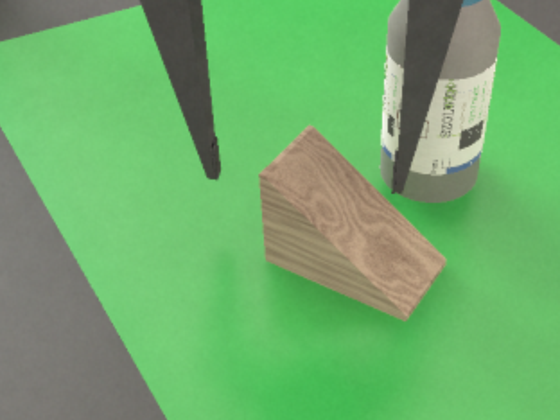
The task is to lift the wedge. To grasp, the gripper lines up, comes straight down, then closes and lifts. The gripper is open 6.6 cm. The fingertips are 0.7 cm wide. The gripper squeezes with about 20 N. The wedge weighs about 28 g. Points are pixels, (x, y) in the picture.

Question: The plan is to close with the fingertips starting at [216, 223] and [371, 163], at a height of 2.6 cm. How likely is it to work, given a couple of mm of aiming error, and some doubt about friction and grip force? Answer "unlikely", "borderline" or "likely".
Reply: borderline
